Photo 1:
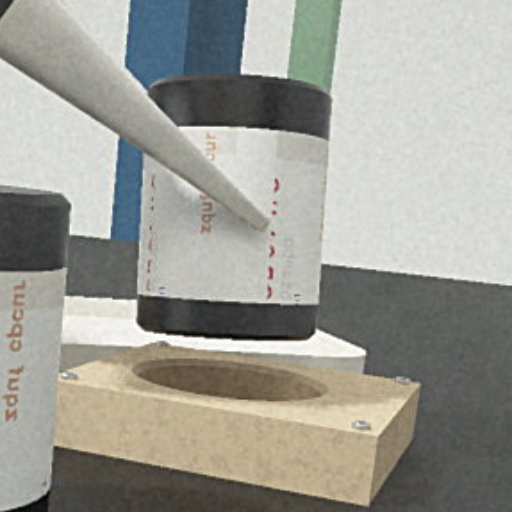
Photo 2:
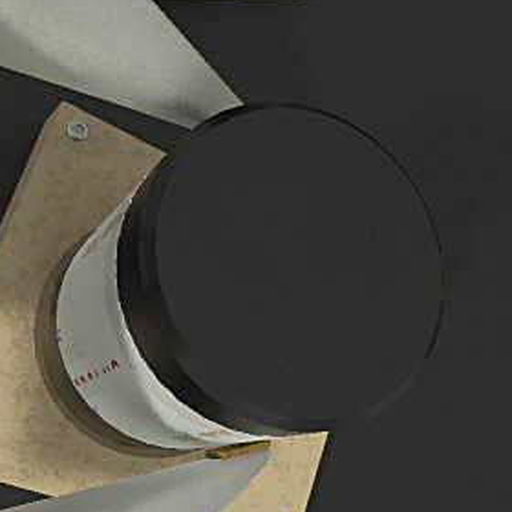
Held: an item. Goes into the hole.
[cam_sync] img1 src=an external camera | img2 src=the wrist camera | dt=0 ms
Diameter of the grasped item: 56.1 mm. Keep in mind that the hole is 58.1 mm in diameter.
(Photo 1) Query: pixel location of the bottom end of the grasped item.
(225, 334)
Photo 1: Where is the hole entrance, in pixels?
(229, 378)
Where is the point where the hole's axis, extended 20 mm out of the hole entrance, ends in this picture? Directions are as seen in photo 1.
(236, 315)
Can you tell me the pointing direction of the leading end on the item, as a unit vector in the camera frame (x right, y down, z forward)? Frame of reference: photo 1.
[-0.05, 0.99, 0.13]
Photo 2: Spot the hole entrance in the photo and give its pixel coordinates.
(162, 335)
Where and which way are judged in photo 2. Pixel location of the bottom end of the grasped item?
(171, 331)
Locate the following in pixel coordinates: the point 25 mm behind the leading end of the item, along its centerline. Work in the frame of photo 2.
(207, 313)
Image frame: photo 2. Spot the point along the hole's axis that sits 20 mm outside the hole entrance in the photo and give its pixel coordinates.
(192, 329)
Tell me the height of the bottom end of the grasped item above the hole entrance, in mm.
13.8
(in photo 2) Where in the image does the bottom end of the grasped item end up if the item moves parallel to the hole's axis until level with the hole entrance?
(151, 335)
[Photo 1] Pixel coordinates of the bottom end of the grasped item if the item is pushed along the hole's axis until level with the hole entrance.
(220, 377)
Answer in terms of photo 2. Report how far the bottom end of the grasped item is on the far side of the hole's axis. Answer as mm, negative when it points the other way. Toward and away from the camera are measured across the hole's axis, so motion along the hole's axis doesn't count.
-2.9
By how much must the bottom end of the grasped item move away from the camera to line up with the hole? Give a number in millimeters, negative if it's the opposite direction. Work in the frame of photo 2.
2.9
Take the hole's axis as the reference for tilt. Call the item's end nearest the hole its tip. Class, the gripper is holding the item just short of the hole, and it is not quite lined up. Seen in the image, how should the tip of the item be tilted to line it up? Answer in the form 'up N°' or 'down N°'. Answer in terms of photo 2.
up 5°
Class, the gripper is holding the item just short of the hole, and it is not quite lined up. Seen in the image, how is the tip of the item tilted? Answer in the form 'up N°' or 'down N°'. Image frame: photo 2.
down 5°
